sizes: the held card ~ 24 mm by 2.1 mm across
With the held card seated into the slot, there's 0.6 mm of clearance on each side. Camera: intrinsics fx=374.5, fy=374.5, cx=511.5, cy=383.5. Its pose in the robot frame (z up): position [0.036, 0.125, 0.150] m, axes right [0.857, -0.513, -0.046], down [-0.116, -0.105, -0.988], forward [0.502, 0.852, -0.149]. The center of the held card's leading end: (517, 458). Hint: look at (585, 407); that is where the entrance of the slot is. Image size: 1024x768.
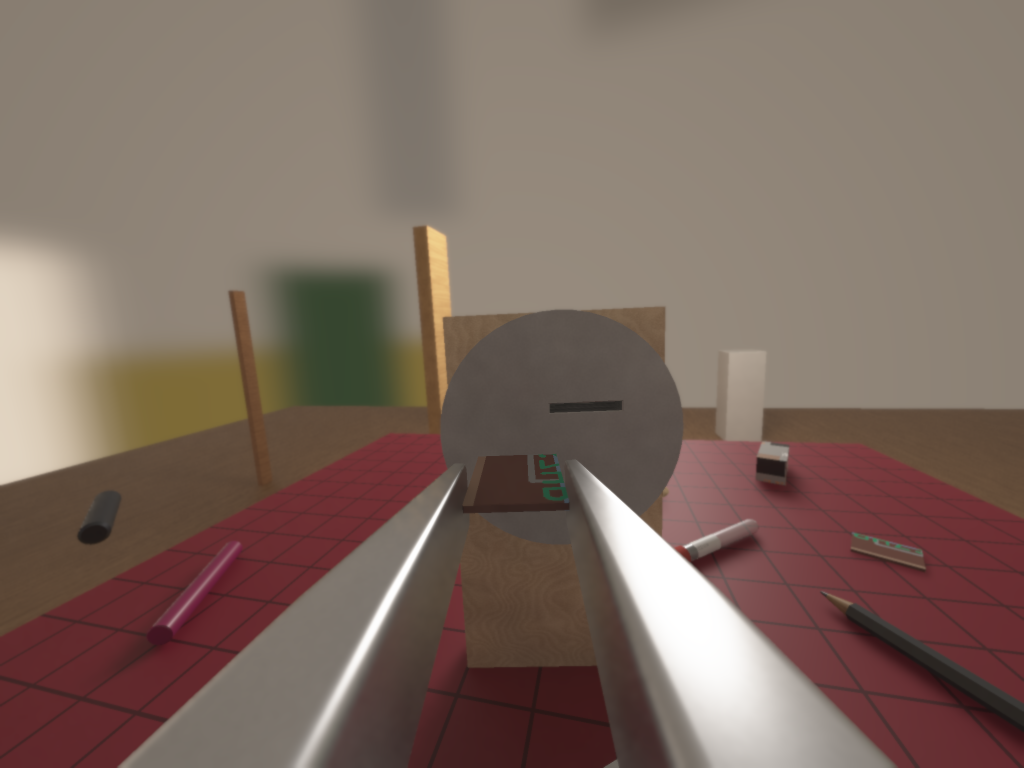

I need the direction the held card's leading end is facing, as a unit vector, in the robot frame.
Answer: [0.53, 0.85, 0.00]

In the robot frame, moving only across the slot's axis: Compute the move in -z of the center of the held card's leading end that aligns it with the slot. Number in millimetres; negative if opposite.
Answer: -11

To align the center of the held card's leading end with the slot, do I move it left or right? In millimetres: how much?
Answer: right, 26 mm

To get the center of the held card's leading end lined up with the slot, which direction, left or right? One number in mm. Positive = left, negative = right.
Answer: -26

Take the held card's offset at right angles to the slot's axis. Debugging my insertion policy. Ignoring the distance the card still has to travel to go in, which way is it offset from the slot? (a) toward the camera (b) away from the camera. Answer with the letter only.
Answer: b

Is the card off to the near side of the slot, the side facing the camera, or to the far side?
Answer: far

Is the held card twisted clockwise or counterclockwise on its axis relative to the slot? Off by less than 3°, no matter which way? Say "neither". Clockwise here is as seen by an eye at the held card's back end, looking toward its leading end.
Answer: neither

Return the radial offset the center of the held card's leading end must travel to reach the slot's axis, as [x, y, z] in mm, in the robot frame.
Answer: [20.3, -12.9, 11.4]
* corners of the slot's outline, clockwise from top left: (549, 404), (622, 401), (622, 410), (549, 413)
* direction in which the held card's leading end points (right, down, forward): [0.02, -0.15, 0.99]
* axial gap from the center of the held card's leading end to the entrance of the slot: 17 mm
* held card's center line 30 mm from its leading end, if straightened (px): (515, 503)
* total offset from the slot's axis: 27 mm
